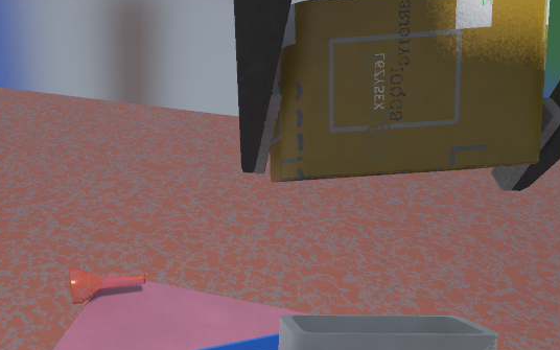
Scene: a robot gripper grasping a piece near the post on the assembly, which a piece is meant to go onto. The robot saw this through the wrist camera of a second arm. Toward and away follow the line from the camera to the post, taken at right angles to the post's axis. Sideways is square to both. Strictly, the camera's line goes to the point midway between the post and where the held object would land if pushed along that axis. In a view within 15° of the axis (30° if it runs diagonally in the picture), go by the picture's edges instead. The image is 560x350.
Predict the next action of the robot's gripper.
Swing the piece's back end 3 deg to the right, pivoting on its leading end. Then slide it straight on.

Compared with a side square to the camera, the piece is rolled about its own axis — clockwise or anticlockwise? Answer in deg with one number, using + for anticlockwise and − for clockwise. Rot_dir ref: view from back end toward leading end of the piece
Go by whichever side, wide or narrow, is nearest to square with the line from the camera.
23
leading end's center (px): x=392, y=173
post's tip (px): x=381, y=324
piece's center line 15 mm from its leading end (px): x=394, y=94
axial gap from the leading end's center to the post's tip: 30.8 mm
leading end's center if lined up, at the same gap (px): x=393, y=173
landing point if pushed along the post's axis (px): x=380, y=323
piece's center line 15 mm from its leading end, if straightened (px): x=399, y=94
